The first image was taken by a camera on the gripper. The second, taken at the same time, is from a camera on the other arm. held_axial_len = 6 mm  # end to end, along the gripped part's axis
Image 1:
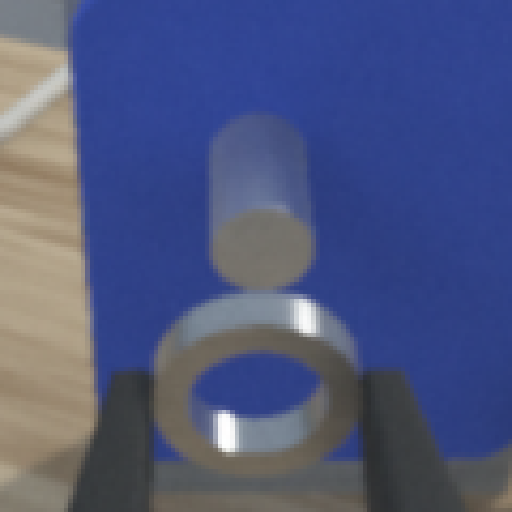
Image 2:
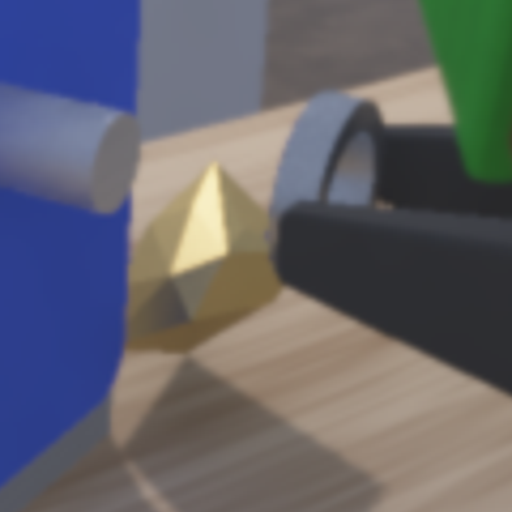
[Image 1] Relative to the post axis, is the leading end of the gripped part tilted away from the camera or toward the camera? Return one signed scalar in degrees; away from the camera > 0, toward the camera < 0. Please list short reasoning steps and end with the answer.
Leading end at (255, 370)
10 mm back along its center line: (258, 430)
If it were straight, that would be at (258, 430)
The difference has a component of 0.1 px toward the camera
At about 6.13 px/mm, that's 0.1 / 6.13 = 0.0 mm
Its tail end leans asin(0.0 / 10) = 0° that way
Answer: 0

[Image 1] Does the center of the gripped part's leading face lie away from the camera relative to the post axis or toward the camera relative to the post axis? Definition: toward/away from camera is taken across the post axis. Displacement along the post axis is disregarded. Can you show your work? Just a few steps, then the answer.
Image 1: leading end at (255, 370), post at (262, 250)
Image 2: leading end at (307, 186), post at (116, 163)
Let g be the gap along the axis, d the offset away from image 1's camera, and s the offset to the right in image 1
s ≈ -1.7 mm
In image 1 it looks 14.1 mm out along the axis: 0.62 g + 0.79 d + 0.01 s = 14.1
In image 2 it looks 24.0 mm out along the axis: 0.9 g + 0.21 d + 0.38 s = 24.0
Solving: g = 28.4 mm, d = -4.4 mm
Answer: toward
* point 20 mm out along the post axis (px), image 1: (268, 349)
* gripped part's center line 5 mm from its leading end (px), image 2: (343, 195)
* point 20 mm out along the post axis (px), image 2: (251, 196)
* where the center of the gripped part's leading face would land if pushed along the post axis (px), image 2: (110, 139)
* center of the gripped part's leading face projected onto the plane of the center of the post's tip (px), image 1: (249, 226)
